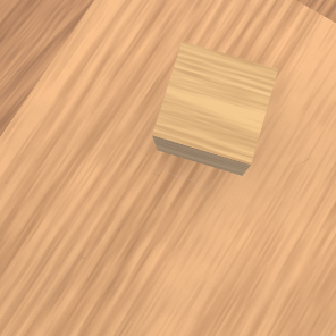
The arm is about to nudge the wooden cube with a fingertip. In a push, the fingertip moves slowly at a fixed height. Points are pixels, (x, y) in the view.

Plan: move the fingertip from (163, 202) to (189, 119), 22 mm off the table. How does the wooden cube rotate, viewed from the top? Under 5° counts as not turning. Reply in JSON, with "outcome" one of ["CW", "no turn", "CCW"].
{"outcome": "CW"}
